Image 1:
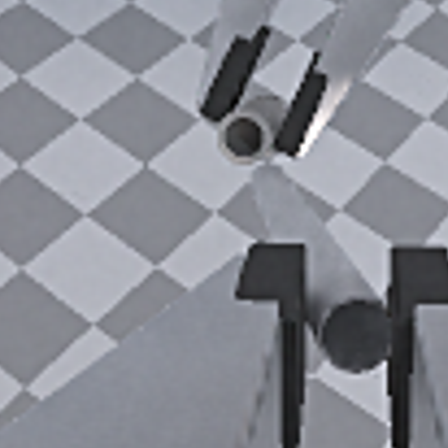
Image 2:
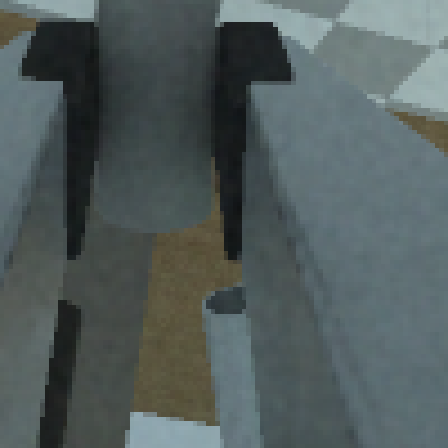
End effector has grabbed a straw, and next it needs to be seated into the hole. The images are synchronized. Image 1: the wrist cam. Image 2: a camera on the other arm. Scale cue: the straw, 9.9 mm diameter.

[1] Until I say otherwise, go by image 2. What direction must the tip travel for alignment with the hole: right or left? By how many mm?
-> left, 12 mm

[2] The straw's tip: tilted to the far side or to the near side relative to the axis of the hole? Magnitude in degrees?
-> far side, 4 deg

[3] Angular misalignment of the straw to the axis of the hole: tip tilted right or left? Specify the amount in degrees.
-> left, 9 deg

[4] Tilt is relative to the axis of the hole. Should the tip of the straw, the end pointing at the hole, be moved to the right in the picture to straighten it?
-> Yes

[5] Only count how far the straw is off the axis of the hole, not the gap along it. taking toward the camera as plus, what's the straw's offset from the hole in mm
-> -6 mm
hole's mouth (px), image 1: x=243, y=137
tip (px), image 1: x=267, y=180
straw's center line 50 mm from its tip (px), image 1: x=283, y=207
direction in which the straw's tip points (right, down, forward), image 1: [-0.16, 0.00, 0.99]
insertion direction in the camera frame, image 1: [0.01, 0.00, 1.00]
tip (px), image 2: x=235, y=300
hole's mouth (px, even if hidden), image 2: x=154, y=207
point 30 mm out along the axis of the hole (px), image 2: x=151, y=389
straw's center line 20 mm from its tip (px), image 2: x=250, y=413
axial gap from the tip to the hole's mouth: 18 mm
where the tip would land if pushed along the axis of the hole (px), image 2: x=240, y=191
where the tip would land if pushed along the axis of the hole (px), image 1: x=274, y=173

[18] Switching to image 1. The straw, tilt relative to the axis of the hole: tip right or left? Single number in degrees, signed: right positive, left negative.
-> -10

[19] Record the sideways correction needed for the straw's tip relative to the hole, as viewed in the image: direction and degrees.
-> Right, 10°
